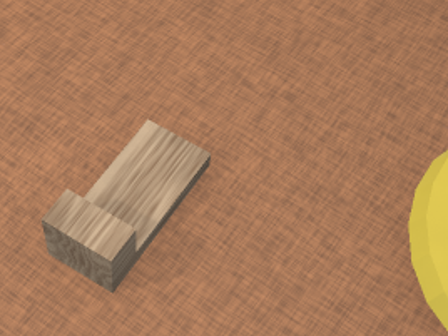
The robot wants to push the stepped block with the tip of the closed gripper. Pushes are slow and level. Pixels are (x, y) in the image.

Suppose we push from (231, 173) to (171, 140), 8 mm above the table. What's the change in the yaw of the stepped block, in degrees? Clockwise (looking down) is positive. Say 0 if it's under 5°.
-24
